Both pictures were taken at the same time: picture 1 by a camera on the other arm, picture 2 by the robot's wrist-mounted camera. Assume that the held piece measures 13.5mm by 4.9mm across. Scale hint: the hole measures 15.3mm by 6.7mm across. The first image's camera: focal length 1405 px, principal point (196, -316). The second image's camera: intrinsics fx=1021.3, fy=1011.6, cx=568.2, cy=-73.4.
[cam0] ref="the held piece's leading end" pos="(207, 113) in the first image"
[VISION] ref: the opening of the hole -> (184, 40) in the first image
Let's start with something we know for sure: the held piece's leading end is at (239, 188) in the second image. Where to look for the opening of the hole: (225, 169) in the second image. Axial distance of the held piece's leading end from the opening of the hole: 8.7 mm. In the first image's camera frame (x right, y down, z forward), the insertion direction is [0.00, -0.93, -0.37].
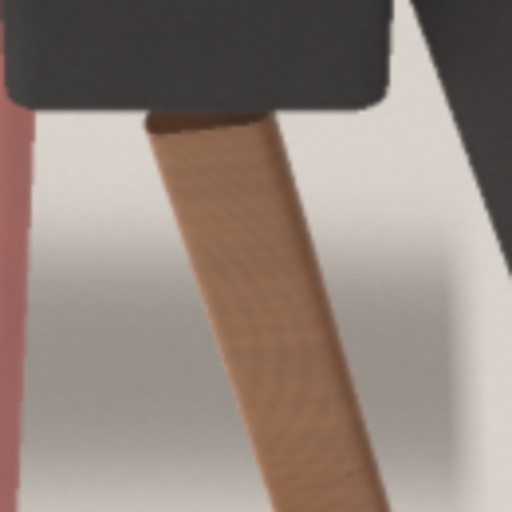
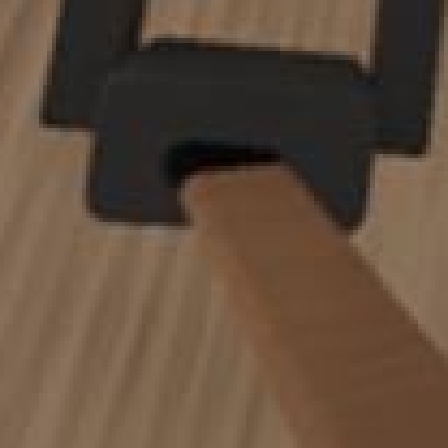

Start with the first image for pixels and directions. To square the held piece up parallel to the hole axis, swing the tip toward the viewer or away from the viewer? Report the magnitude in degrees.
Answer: Away, 1 degree
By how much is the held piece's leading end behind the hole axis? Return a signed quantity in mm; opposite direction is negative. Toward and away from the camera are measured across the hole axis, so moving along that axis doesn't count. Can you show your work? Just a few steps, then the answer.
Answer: The first image: tip at (207, 113), hole at (184, 40)
The second image: tip at (239, 188), hole at (225, 169)
Let g be the gap along the axis, d the offset away from the first image's camera, and s the offset to the right in the first image
s ≈ 2.3 mm
In the first image it looks 7.1 mm out along the axis: 0.81 g - 0.58 d + 0.01 s = 7.1
In the second image it looks 1.8 mm out along the axis: 0.26 g + 0.96 d - 0.13 s = 1.8
Solving: g = 8.6 mm, d = -0.2 mm
=> -0.2
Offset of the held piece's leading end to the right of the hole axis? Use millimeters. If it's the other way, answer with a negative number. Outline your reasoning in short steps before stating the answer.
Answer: Tip at (207, 113), hole at (184, 40)
Gap along the axis ≈ 8.7 mm
Pushed straight in, it lands at (207, 41)
Its miss has a component of 23.4 px to the right
Scale that way ≈ 10.14 px/mm
Offset = 23.4 / 10.14 = 2.3 mm
=> 2.3
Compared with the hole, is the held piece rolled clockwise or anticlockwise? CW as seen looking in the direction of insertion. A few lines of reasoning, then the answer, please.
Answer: Across its tip, its midline runs from (144, 120) to (272, 105)
Matched to the hole, that would run from (143, 126) to (272, 99)
So it's rolled about 7° anticlockwise
=> Anticlockwise
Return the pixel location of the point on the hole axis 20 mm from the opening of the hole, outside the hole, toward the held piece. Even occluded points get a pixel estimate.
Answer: (185, 201)
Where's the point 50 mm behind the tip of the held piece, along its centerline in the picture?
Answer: (315, 457)
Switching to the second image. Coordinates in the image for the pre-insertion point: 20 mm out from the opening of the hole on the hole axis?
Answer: (211, 216)
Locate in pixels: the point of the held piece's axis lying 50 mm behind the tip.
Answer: (361, 378)
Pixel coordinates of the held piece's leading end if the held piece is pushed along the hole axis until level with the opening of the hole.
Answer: (243, 170)
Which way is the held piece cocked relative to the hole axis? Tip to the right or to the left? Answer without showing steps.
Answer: Left
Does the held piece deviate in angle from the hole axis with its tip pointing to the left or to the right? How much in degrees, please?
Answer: Left, 14 degrees
